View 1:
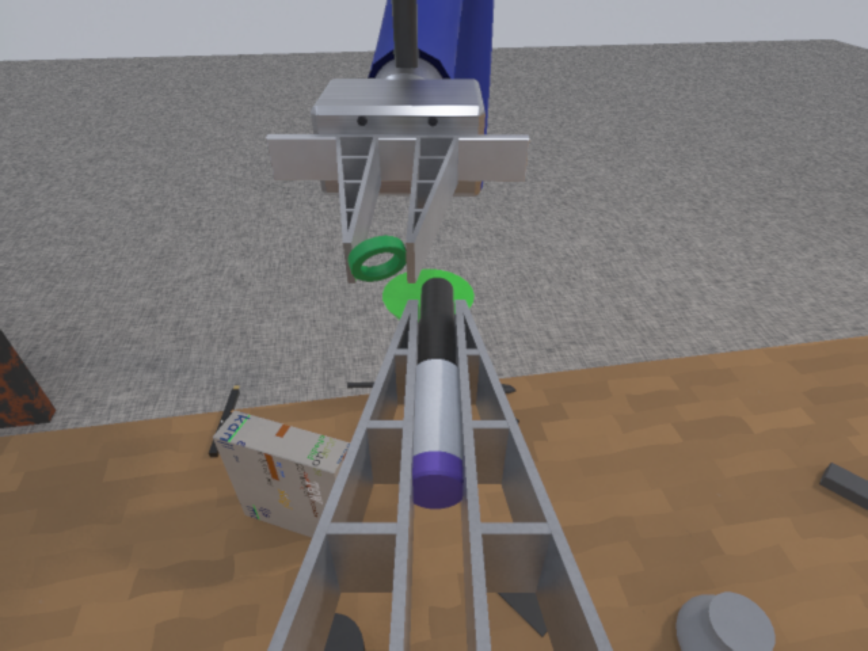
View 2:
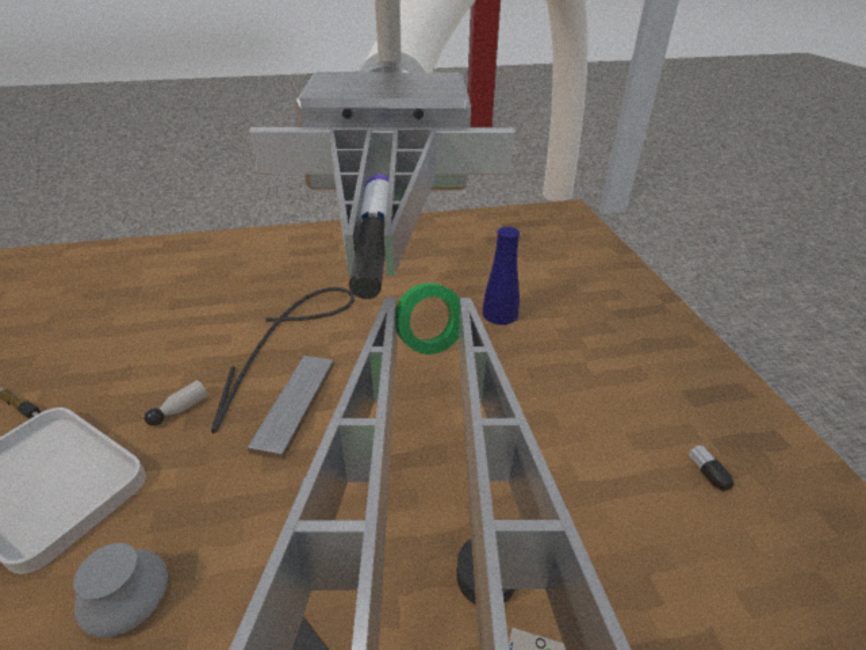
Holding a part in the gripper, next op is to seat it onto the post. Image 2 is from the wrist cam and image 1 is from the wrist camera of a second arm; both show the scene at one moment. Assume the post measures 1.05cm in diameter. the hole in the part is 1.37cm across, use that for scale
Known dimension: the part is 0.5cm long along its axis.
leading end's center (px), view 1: [380, 265]
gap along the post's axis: 14.3 mm
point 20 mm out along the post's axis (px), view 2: [358, 328]
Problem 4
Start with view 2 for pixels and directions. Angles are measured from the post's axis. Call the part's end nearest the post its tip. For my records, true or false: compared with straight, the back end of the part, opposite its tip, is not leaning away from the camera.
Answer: True
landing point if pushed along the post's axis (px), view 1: [376, 288]
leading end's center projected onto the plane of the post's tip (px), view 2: [427, 289]
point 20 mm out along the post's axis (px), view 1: [437, 256]
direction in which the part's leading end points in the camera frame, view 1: [0.32, 0.85, -0.41]
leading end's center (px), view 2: [427, 316]
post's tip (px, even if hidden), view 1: [437, 288]
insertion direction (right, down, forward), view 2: [-0.01, -0.63, 0.78]
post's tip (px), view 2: [364, 288]
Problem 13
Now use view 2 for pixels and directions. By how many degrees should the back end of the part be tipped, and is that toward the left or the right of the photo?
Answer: 17°, toward the left.
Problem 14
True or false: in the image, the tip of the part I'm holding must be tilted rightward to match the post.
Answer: True
